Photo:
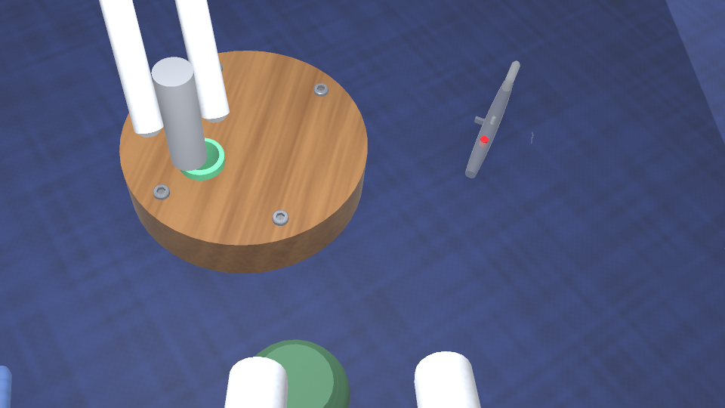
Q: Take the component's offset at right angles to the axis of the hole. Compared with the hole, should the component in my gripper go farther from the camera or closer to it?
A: It should go farther from the camera.
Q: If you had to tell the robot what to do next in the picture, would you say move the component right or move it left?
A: I'd say move it right.
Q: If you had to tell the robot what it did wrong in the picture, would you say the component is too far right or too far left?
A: I'd say it's too far left.
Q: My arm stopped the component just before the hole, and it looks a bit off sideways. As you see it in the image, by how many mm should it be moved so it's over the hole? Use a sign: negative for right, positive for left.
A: -3.8 mm
